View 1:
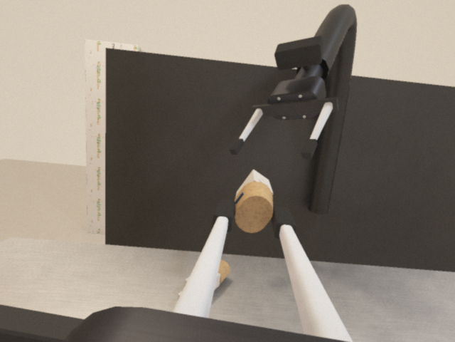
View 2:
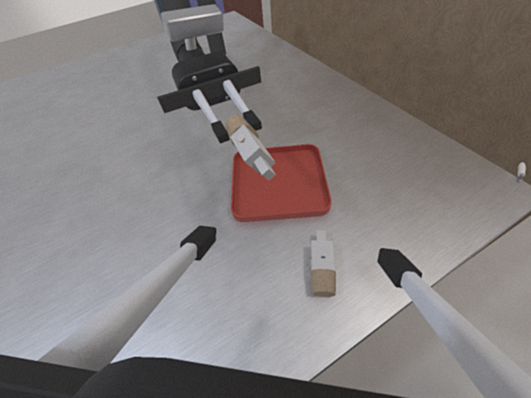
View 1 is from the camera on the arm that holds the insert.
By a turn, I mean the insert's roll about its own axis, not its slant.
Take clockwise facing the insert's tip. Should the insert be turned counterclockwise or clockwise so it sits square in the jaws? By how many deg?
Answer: Clockwise, 29°

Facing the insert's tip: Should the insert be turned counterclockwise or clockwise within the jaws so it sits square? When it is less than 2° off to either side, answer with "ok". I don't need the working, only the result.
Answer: Clockwise
